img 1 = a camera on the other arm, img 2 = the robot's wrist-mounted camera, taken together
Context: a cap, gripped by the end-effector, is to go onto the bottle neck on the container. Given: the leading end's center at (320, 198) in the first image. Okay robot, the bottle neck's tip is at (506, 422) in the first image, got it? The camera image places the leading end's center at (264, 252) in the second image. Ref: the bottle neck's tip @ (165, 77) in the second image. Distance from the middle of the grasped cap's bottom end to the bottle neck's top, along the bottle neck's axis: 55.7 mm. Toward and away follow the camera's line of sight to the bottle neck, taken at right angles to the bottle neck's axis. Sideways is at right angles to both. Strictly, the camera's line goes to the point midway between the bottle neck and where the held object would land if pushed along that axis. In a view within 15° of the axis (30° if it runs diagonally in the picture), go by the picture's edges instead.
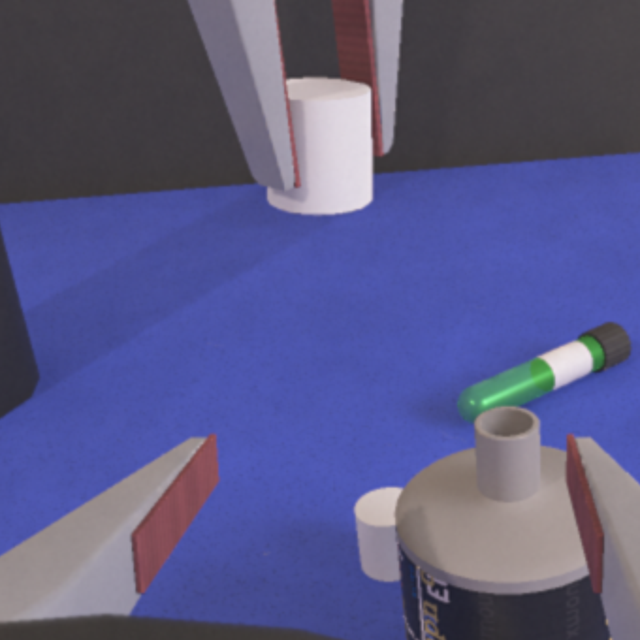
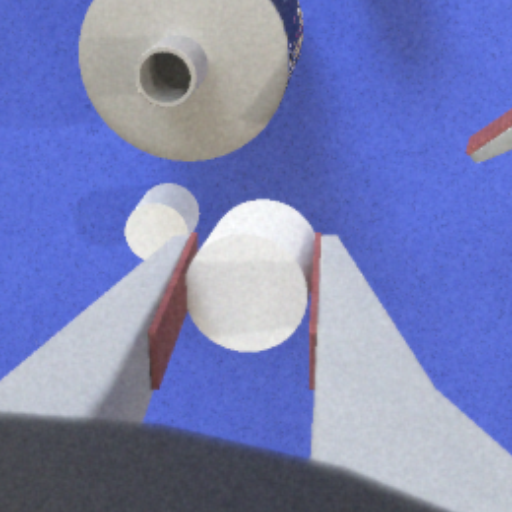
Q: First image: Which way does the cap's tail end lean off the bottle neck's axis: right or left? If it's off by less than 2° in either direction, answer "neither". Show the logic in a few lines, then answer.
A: Leading end at (320, 198)
20 mm back along its center line: (316, 91)
If it were straight, that would be at (307, 91)
The difference has a component of 8.5 px right
At about 5.62 px/mm, that's 8.5 / 5.62 = 1.5 mm
Its tail end leans asin(1.5 / 20) = 4° that way, so its leading end points left
So: right
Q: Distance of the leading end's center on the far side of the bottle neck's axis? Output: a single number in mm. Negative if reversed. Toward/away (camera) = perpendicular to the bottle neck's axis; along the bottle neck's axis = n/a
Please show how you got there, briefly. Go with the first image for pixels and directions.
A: The first image: leading end at (320, 198), bottle neck at (506, 422)
The second image: leading end at (264, 252), bottle neck at (165, 77)
Let g be the gap along the axis, d the offset away from the first image's camera, and s the offset to the right in the first image
s ≈ -34.4 mm
In the first image it looks 42.9 mm out along the axis: 0.86 g + 0.51 d + 0.05 s = 42.9
In the second image it looks 8.7 mm out along the axis: 0.28 g + 0.96 d + 0.02 s = 8.7
Solving: g = 55.7 mm, d = -6.5 mm
So: -6.5
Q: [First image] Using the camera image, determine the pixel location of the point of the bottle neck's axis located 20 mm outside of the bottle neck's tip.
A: (504, 341)
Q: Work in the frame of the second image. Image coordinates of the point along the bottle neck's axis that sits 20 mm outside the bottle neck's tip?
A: (145, 95)
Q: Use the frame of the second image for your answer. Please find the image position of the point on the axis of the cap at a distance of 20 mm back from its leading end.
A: (245, 292)
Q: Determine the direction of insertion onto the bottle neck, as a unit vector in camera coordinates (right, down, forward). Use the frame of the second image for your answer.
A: [0.03, -0.26, 0.97]
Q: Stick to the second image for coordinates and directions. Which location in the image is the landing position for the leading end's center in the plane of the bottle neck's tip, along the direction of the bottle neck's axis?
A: (289, 163)
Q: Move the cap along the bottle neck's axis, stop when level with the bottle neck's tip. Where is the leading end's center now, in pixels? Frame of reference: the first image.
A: (350, 450)
